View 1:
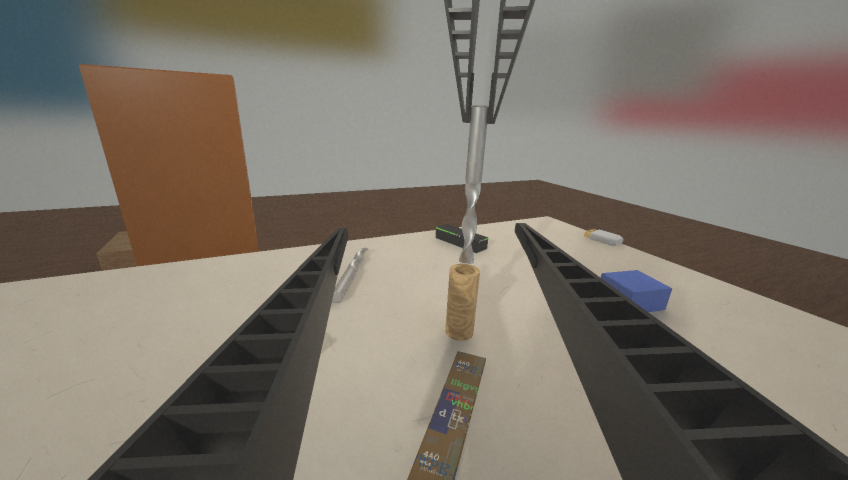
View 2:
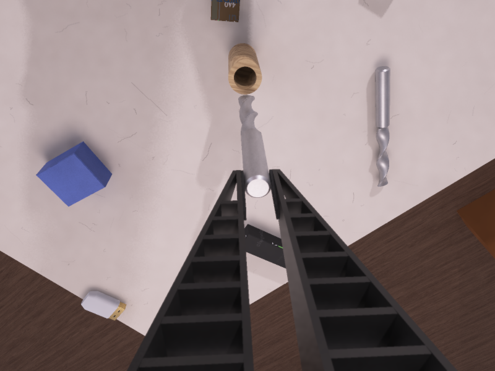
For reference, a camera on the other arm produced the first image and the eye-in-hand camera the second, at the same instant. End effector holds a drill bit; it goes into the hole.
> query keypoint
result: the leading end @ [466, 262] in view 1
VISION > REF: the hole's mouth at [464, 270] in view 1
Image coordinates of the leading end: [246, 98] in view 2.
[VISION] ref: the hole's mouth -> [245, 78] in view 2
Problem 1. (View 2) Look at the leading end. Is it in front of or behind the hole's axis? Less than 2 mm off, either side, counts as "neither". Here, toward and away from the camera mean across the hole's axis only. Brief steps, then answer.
View 2: leading end at [246, 98], hole at [245, 78]
View 1: leading end at [466, 262], hole at [464, 270]
Let g be the gap along the axis, d the offset away from view 2's camera, and s the offset to the right in view 2
s ≈ -0.7 mm
In view 2 it looks 11.9 mm out along the axis: 0.28 g + 0.96 d + 0.01 s = 11.9
In view 1 it looks 5.4 mm out along the axis: 0.9 g + 0.43 d - 0.01 s = 5.4
Solving: g = 0.1 mm, d = 12.4 mm
Answer: behind
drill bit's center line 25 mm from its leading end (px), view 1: [469, 227]
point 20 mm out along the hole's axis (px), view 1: [467, 241]
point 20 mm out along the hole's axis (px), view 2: [246, 88]
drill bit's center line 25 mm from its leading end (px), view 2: [248, 114]
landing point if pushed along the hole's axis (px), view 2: [246, 98]
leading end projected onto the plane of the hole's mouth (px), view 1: [466, 262]
